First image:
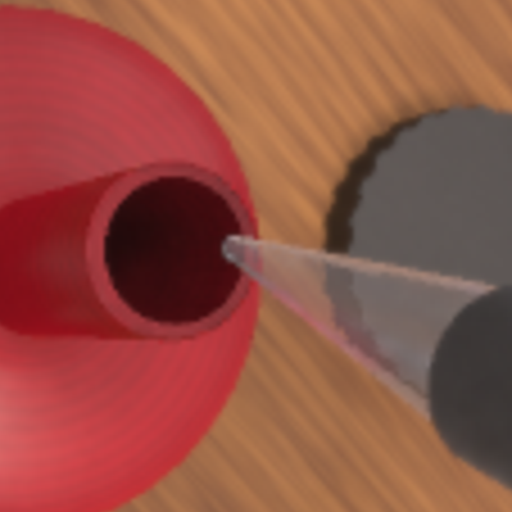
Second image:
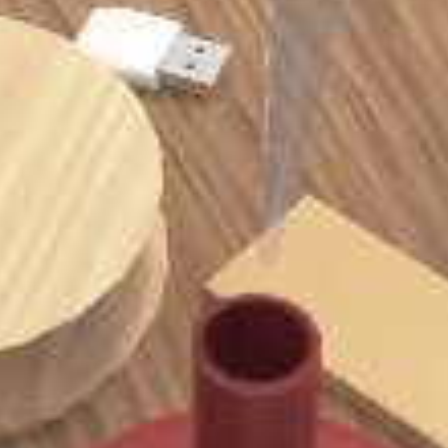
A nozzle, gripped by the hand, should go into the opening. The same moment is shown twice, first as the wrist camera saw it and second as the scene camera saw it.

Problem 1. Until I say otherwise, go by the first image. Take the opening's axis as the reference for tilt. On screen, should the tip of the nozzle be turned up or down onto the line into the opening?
down
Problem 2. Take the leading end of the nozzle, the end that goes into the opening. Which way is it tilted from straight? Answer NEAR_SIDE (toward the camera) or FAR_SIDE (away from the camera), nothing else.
FAR_SIDE
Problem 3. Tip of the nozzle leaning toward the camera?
No
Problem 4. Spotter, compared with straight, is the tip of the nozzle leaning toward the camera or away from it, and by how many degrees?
Away from the camera, 4°
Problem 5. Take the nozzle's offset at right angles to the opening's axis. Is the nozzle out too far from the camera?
No
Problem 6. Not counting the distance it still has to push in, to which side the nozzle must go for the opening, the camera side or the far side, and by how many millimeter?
To the far side, 1 mm.
